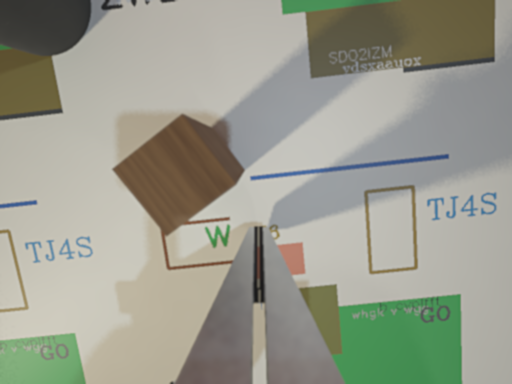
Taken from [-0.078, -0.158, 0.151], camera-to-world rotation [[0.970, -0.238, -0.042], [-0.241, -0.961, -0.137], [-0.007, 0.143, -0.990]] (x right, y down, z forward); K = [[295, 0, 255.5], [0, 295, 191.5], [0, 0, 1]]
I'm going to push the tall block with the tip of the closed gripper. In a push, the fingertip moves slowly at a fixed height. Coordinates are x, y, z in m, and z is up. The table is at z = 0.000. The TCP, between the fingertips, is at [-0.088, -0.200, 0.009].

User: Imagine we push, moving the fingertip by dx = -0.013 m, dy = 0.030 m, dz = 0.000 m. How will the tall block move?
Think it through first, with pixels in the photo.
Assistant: The push goes from [258, 235] to [217, 183].
In the photo, it goes mostly up.
The center of mass is at [195, 169]. Projected to the push's height, it's at [205, 166].
The push's line passes through the center of mass.
Pushing up, through the center of mass, slides it with almost no turn.
Answer: It slides along with almost no turn.
